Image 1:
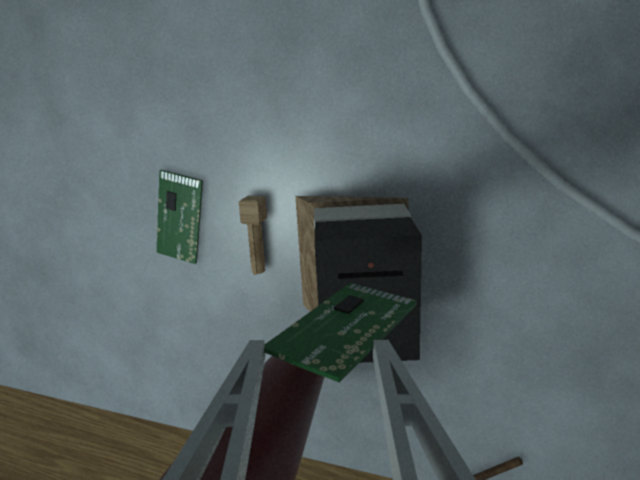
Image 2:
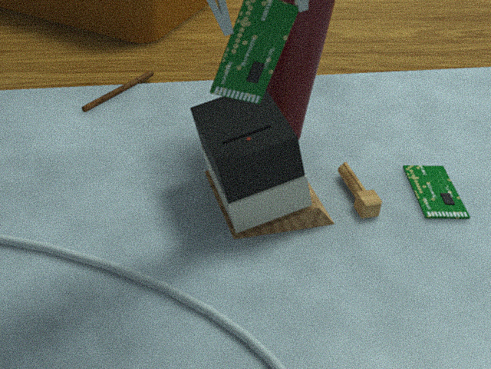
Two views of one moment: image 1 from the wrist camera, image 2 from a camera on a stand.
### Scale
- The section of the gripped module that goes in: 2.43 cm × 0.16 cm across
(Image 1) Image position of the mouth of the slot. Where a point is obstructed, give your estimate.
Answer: (371, 274)
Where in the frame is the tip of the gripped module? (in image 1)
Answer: (382, 293)
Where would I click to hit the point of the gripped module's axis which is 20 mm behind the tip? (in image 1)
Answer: (352, 318)
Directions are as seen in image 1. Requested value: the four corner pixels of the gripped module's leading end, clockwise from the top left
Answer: (350, 282), (417, 300), (416, 304), (350, 286)
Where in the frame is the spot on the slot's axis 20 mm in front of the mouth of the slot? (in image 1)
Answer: (376, 297)
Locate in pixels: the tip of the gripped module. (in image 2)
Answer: (234, 98)
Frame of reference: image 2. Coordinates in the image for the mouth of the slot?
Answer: (246, 134)
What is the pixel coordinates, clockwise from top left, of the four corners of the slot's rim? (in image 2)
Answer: (221, 142), (270, 124), (271, 127), (222, 145)
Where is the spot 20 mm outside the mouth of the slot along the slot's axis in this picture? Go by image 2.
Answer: (237, 100)
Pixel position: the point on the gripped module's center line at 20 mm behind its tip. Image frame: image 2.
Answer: (250, 58)
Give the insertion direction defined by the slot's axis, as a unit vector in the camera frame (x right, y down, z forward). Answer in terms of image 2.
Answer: [0.20, 0.74, 0.64]
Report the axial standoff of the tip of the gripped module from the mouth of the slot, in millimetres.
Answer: 23.8 mm
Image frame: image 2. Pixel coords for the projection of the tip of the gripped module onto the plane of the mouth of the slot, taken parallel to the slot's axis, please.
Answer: (245, 139)
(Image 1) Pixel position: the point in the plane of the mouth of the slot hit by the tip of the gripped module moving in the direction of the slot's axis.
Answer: (374, 266)
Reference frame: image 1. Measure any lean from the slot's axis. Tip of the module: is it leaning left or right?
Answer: Right.
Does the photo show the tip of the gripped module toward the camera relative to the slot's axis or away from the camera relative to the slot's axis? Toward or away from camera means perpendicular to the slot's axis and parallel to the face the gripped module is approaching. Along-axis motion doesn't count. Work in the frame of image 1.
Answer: Toward
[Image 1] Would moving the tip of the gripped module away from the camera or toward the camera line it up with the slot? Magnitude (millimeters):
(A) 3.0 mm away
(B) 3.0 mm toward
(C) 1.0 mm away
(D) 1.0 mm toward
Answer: A
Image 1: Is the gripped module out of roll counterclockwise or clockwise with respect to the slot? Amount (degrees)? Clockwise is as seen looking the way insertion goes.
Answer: Clockwise, 3°
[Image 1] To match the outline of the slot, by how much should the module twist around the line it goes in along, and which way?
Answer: Anticlockwise, 3°.
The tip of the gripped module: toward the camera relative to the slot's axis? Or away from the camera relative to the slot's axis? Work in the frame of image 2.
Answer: Toward
